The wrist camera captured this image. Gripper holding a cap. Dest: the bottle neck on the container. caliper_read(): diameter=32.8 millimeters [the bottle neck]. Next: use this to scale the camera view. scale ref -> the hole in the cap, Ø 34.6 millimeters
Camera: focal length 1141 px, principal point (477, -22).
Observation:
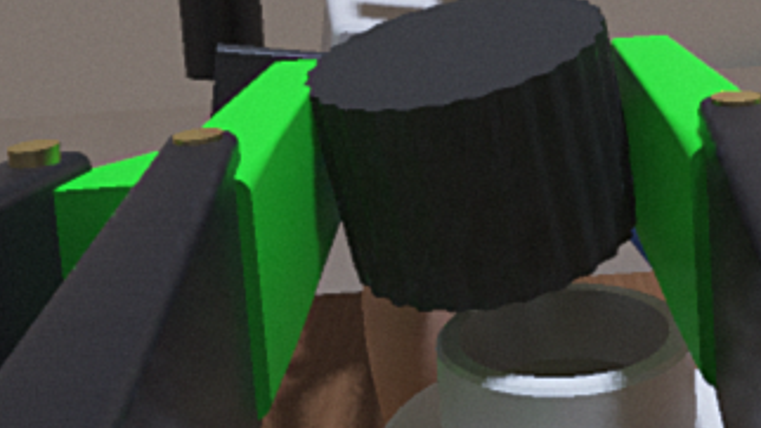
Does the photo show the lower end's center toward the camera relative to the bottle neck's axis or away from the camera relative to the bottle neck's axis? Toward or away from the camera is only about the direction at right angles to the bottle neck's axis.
Away

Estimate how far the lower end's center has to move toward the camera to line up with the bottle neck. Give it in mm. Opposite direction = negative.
5.9

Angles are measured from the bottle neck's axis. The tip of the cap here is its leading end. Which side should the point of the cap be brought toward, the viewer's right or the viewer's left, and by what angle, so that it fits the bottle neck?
The viewer's left, 8°

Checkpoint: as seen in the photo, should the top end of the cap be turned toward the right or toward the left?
right

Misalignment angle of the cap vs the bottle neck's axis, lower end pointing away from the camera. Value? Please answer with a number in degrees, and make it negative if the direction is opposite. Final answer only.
10

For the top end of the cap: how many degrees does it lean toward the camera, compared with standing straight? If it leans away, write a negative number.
+10°

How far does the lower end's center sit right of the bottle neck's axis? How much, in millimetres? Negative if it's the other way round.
-7.7
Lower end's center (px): (496, 227)
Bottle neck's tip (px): (563, 329)
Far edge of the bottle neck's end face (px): (556, 283)
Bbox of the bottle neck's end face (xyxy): [440, 283, 687, 387]
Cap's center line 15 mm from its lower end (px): (472, 124)
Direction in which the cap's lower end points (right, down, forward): [0.21, 0.94, 0.27]
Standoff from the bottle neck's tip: 11.9 mm
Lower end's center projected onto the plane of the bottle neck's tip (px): (502, 314)
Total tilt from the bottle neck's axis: 13°
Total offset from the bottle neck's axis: 9.7 mm
